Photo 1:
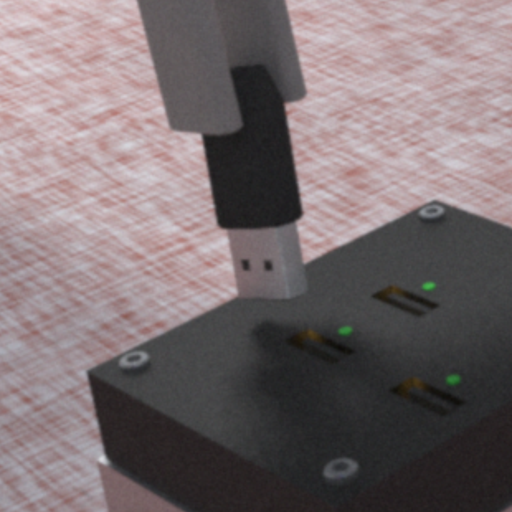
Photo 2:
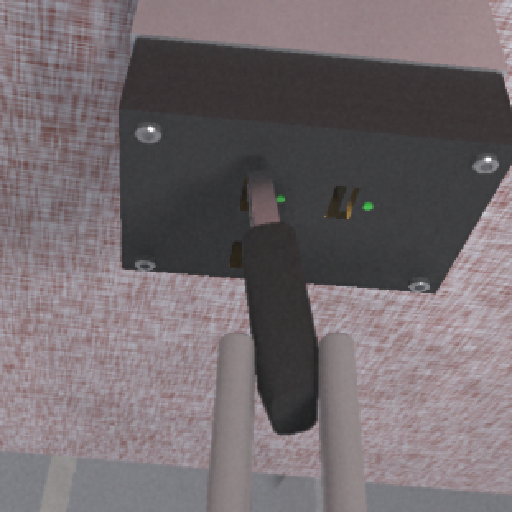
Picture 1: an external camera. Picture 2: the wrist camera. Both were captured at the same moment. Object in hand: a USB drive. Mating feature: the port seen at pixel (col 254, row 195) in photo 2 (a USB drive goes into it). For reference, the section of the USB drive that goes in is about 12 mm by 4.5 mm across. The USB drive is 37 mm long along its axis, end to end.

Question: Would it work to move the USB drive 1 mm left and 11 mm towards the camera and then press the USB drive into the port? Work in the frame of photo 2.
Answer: No. That move goes the wrong way. Tilt the USB drive's rear end 10° left and 13° away from the camera, pivoting on its tip. Twist it 8° clockwise, as seen from its rear end. Move the USB drive 1 mm left and 11 mm away from the camera. Then push it straight in.
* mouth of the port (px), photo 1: (319, 346)
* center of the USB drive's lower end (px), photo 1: (273, 296)
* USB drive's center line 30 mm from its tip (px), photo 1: (241, 112)
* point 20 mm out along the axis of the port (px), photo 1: (301, 232)
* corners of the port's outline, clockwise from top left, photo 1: (282, 341), (307, 328), (357, 351), (332, 364)
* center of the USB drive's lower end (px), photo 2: (259, 193)
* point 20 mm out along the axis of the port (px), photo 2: (247, 303)
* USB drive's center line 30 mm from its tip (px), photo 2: (286, 360)
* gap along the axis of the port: 5 mm
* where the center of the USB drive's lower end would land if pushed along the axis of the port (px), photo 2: (261, 166)
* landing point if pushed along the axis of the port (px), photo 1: (278, 326)
